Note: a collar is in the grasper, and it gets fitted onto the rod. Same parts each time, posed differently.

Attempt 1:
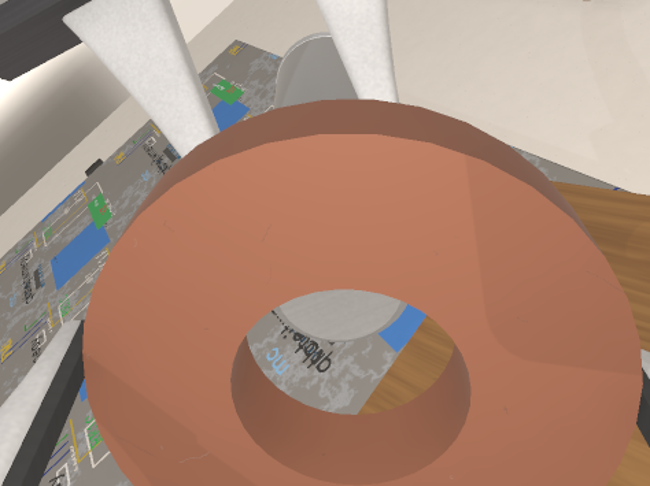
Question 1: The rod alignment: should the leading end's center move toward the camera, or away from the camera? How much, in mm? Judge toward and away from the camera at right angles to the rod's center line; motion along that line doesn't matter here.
away, 12.3 mm

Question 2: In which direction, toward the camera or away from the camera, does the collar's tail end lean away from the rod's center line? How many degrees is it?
toward, 3°

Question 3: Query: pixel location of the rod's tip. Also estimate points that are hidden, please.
(338, 288)

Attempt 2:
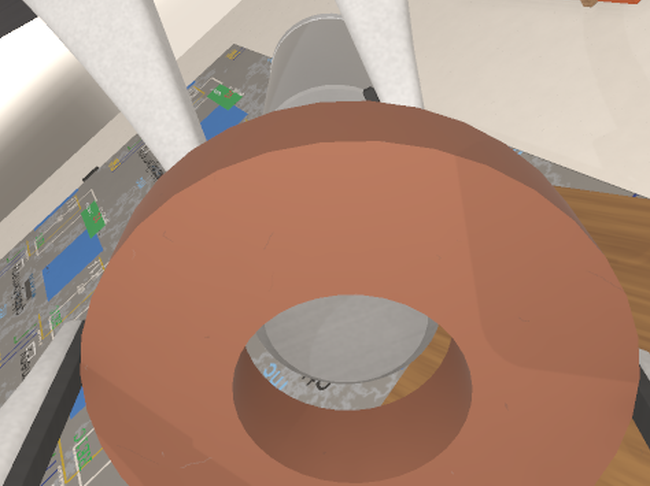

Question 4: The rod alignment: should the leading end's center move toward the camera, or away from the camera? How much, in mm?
0.0 mm

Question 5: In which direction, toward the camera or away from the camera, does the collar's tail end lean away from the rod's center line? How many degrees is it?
0°

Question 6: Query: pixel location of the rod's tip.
(345, 317)

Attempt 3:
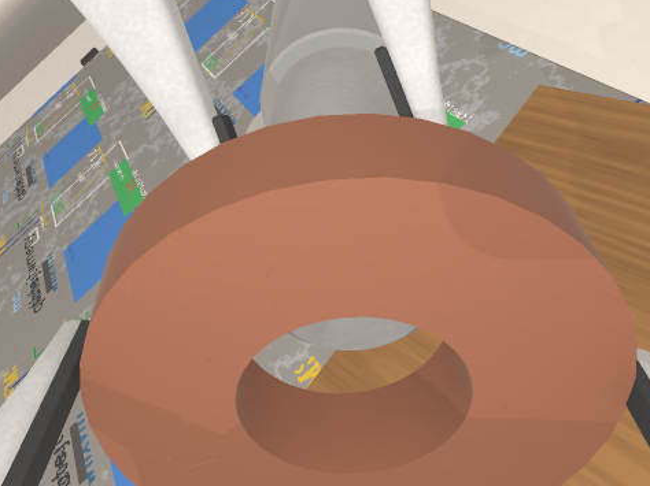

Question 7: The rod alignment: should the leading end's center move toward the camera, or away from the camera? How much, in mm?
toward, 1.8 mm

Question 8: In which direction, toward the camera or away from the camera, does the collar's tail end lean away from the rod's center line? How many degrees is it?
0°

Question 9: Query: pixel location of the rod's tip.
(349, 292)
